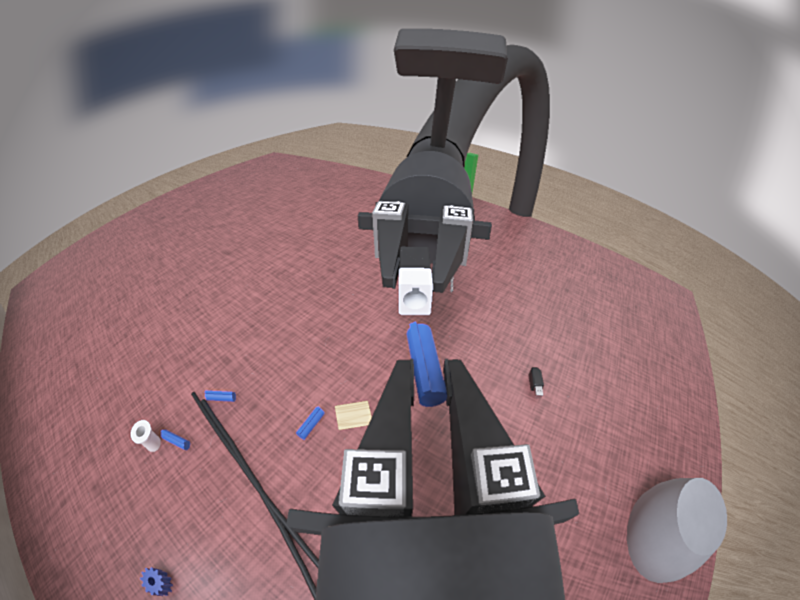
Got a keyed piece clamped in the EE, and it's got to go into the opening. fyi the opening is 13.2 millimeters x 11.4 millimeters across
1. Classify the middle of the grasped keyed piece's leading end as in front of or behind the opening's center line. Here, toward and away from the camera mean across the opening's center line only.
Behind
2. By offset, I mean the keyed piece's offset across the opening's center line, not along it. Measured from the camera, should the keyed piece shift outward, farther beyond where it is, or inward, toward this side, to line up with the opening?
Inward
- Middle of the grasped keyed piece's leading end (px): (418,332)
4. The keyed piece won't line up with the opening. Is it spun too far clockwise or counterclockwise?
It's spun 24° too far counterclockwise.
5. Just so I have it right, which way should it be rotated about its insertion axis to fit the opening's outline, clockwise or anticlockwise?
Clockwise
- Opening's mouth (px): (415,299)
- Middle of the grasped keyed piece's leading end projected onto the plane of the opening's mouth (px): (418,308)
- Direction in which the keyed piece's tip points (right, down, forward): [-0.13, -0.67, 0.73]
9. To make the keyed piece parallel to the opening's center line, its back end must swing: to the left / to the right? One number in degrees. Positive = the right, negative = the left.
-8
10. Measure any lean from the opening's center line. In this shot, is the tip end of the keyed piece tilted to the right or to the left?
It's tilted to the left.
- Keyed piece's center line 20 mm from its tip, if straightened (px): (420,369)
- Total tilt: 8°
